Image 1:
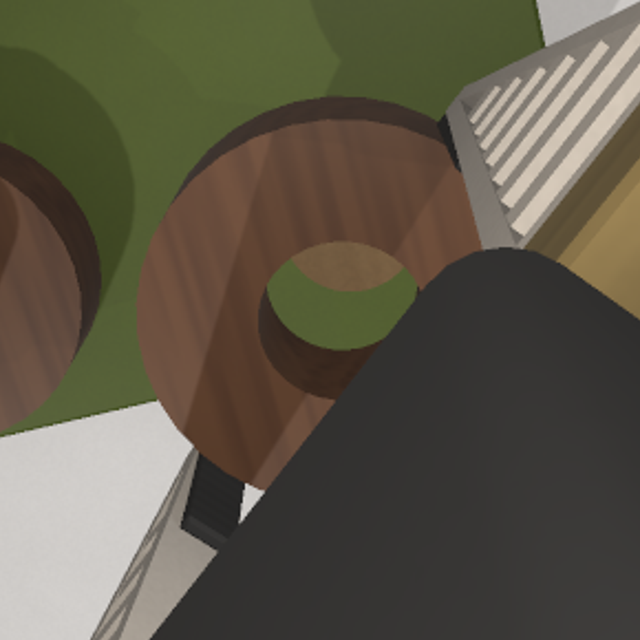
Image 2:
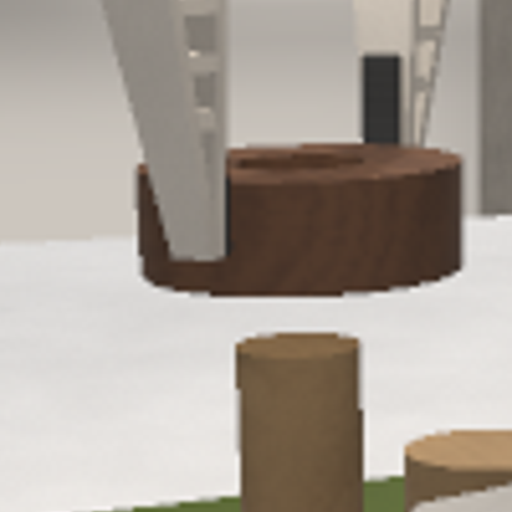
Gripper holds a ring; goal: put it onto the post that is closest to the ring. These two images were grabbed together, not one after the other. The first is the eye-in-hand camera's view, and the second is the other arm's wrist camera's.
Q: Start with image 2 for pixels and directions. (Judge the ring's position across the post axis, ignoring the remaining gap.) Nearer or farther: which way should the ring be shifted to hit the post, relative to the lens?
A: Nearer
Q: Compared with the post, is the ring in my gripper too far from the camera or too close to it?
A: It's too far from the camera.
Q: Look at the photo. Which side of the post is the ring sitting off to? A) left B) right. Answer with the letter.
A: B
